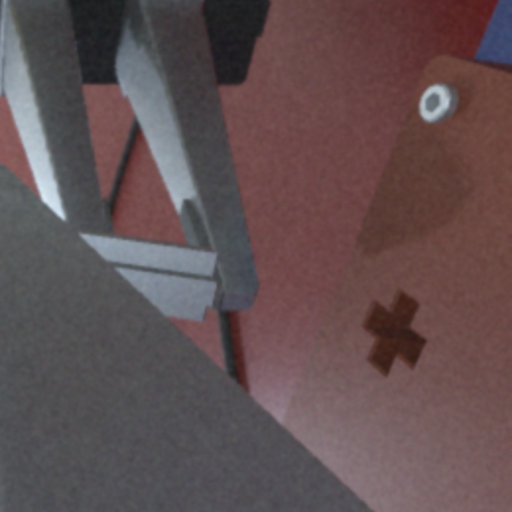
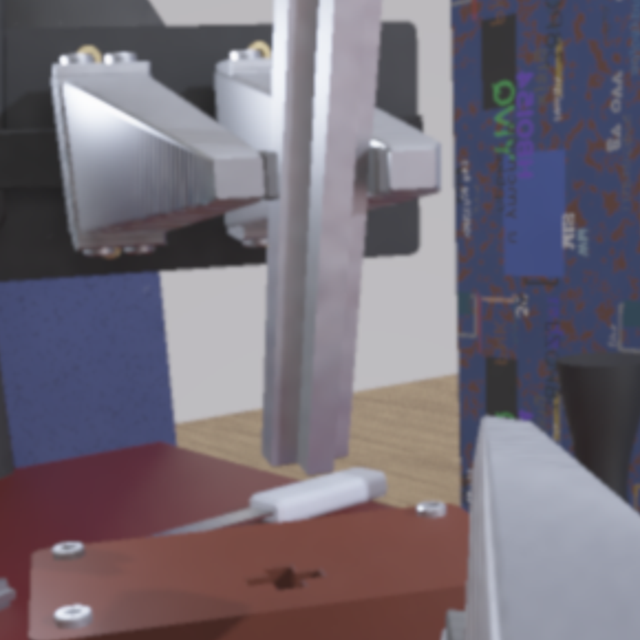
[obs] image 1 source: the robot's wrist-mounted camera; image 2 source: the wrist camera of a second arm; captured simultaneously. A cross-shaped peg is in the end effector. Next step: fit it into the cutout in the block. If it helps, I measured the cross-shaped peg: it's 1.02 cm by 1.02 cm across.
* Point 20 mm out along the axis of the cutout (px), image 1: (248, 319)
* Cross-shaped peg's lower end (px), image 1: (210, 285)
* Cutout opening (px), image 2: (284, 576)
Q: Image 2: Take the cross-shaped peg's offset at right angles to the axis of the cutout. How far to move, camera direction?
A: 12 mm away from the camera.
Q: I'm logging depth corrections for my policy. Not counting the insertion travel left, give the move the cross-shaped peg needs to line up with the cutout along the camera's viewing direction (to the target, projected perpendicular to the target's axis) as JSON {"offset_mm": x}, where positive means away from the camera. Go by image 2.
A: {"offset_mm": 12}
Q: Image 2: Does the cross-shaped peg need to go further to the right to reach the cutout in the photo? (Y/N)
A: N
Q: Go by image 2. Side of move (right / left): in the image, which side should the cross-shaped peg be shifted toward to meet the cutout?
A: Left
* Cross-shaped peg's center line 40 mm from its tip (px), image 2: (322, 115)
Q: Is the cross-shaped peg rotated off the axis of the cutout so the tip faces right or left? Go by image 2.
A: Left
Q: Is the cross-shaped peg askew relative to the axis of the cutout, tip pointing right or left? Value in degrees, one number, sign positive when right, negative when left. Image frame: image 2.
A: -6
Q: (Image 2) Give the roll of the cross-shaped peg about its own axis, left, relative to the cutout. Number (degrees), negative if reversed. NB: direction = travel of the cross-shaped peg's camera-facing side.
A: -10
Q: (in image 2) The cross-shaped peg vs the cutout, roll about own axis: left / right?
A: Right
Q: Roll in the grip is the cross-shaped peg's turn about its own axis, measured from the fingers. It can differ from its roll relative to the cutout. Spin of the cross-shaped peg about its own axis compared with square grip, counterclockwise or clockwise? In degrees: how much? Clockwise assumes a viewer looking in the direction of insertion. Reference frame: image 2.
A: Counterclockwise, 9°
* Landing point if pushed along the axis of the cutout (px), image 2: (314, 604)
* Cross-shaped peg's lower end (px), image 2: (304, 457)
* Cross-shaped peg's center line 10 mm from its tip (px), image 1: (138, 274)
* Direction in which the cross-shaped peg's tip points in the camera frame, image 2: [-0.07, 0.84, 0.53]
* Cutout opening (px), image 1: (392, 332)
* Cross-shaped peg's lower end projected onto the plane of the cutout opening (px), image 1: (335, 297)
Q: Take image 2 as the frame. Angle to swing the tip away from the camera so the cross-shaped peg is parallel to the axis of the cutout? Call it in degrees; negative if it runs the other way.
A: -14
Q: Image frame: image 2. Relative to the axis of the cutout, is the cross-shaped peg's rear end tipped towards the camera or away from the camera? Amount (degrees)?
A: Towards, 14°
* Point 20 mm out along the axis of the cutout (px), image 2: (274, 434)
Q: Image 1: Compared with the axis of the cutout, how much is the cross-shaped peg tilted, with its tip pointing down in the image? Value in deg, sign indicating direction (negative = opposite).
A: 3
